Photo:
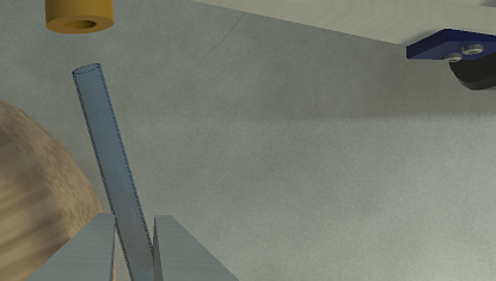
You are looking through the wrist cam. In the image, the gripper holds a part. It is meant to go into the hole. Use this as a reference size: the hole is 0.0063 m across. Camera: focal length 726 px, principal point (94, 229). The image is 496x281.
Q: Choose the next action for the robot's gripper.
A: Swing the part's tail end 12.8 deg left, pivoting on its leading end. Shift the part 0.7 mm left and 0.9 mm closer to the camera. Then slide it straight in.

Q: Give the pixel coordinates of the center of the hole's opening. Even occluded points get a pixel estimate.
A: (80, 24)

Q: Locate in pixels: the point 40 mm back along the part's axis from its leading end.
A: (144, 271)

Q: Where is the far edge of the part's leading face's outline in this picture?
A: (86, 72)

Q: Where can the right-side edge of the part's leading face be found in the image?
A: (100, 64)

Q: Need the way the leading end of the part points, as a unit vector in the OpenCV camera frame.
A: [-0.27, -0.96, 0.00]

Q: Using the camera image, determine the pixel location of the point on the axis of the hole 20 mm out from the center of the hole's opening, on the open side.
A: (85, 130)

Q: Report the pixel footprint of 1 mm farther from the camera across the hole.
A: 1.4

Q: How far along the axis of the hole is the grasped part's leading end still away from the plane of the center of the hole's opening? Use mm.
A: 8.1 mm

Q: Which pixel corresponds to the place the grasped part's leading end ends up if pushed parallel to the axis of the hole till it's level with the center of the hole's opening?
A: (83, 26)

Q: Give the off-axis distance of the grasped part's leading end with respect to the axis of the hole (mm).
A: 1.2 mm
